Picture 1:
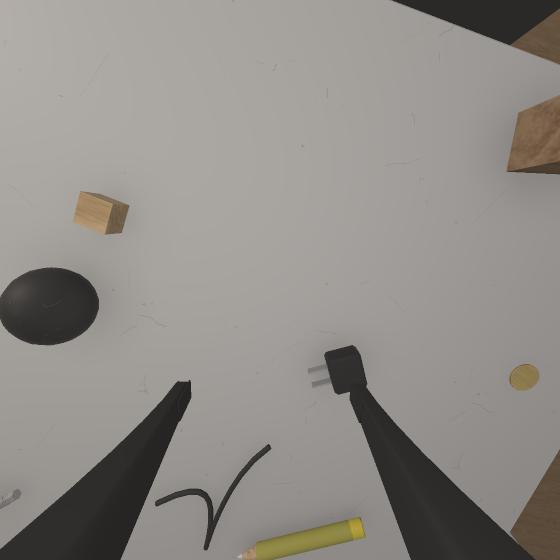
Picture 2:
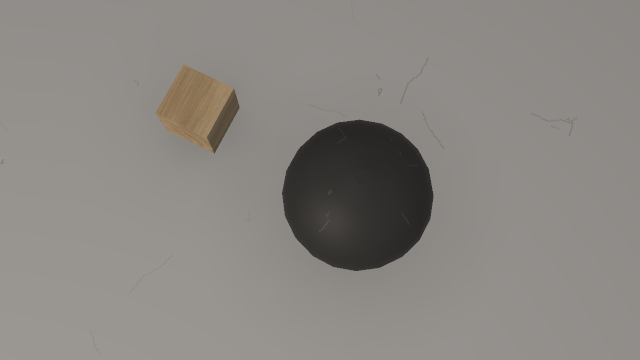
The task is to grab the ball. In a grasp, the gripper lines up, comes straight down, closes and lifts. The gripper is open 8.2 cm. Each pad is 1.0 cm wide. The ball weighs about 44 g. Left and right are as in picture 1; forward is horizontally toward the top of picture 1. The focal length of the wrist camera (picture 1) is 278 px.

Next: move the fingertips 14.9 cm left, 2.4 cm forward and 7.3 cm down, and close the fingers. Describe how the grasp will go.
It's held firmly, and lifts cleanly.

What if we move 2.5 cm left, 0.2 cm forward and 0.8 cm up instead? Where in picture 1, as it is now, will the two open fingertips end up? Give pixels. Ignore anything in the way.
(133, 395) and (303, 397)

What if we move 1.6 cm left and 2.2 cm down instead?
(175, 366) and (314, 368)

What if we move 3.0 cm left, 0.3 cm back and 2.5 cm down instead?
(153, 368) and (290, 370)

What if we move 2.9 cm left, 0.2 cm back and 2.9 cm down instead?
(157, 363) and (290, 365)

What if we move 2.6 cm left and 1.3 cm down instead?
(151, 374) and (298, 376)

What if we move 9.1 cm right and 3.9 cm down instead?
(348, 351) and (472, 353)

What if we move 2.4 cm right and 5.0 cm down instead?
(247, 344) and (365, 346)
